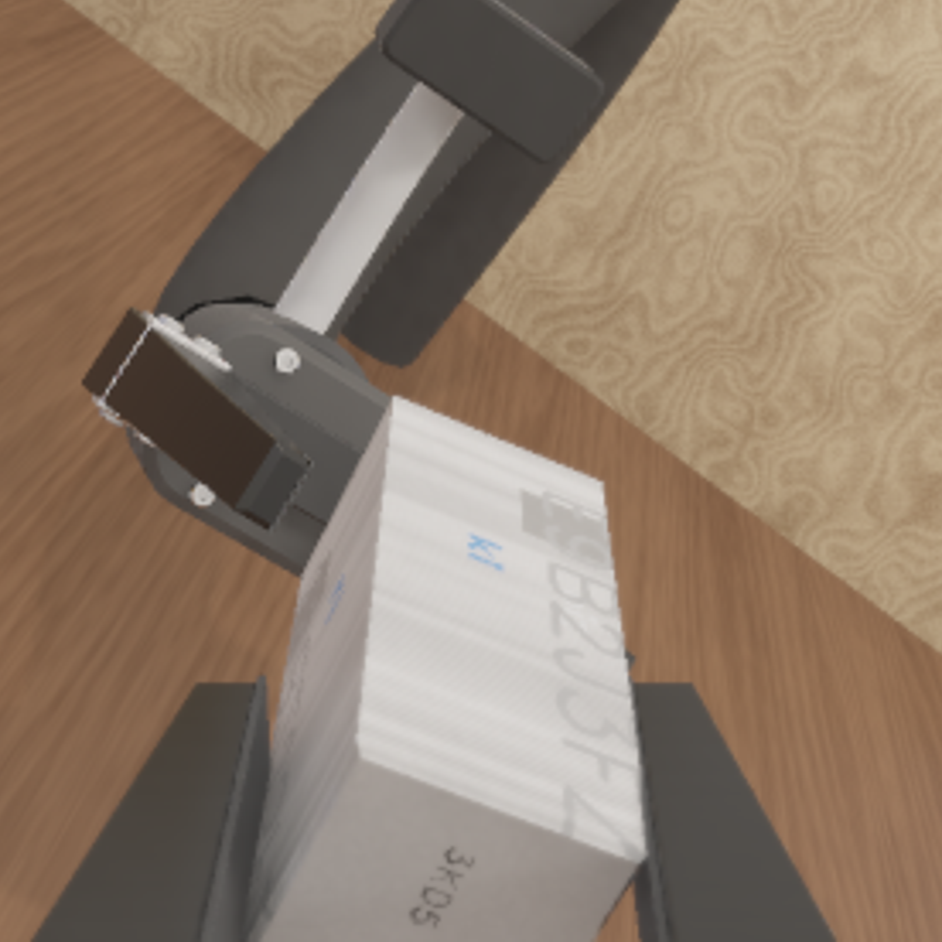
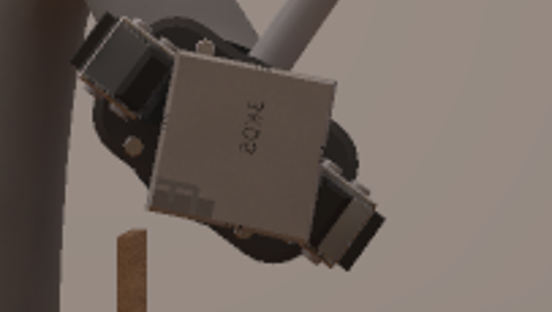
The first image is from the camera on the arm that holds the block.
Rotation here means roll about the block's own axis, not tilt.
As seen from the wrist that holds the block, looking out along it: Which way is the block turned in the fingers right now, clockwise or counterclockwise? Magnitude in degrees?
clockwise, 25°
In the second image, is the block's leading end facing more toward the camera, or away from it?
toward
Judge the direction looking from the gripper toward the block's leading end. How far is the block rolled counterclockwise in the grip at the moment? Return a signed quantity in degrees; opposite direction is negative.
-25
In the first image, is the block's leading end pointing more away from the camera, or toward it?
away
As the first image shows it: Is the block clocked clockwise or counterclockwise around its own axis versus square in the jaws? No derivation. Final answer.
clockwise
